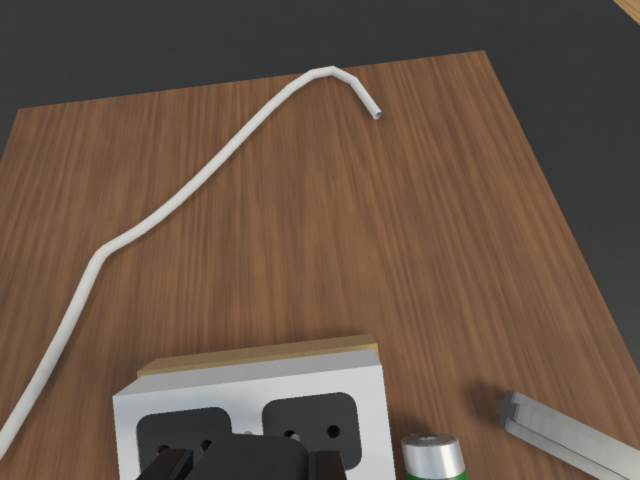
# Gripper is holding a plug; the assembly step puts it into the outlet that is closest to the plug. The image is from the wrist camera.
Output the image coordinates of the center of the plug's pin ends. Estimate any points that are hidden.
(271, 437)
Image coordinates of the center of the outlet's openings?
(311, 434)
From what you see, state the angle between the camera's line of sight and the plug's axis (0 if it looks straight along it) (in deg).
33
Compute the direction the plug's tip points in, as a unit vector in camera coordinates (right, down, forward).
[0.09, 0.06, 0.99]
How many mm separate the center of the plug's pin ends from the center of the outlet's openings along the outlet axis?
12 mm
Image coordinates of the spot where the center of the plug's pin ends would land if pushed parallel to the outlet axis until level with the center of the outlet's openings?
(276, 420)
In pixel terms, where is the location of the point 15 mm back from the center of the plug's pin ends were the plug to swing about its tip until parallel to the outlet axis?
(264, 464)
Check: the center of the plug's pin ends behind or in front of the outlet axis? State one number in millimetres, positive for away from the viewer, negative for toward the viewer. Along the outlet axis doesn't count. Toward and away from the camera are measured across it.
-4
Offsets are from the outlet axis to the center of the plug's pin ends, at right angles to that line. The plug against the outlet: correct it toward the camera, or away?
away
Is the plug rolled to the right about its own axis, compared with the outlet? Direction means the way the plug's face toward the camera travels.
Yes
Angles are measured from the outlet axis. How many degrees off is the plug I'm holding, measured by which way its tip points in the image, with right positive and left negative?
5°
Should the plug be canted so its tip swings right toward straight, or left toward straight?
Left
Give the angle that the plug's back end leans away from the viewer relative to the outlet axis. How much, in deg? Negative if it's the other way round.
-1
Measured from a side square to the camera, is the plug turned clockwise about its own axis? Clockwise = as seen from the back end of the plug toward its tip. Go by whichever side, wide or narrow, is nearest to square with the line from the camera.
No
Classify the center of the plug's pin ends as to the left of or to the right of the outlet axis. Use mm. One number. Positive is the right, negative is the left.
-16
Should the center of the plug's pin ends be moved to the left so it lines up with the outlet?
No
